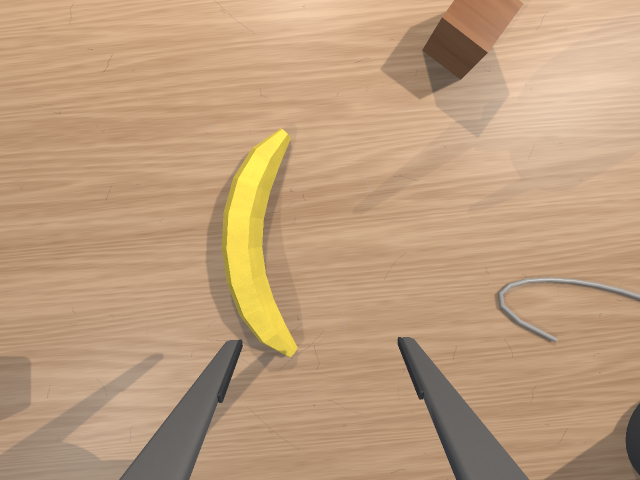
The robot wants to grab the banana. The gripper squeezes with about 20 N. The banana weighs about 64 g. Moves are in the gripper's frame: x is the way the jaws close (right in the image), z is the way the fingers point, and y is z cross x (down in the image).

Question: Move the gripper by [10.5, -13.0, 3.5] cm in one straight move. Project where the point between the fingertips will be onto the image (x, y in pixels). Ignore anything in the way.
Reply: [551, 42]

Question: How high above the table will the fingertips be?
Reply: 8.4 cm

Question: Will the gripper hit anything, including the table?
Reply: No

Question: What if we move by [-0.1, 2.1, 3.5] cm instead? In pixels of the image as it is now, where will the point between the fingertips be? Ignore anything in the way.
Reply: [317, 334]

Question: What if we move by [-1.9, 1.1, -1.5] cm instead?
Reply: [278, 385]

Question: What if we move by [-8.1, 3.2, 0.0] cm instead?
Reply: [159, 397]

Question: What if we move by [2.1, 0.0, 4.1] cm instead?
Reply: [355, 297]

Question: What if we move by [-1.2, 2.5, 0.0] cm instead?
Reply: [297, 384]

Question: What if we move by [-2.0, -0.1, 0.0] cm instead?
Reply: [278, 340]

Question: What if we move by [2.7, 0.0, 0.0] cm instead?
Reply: [376, 340]
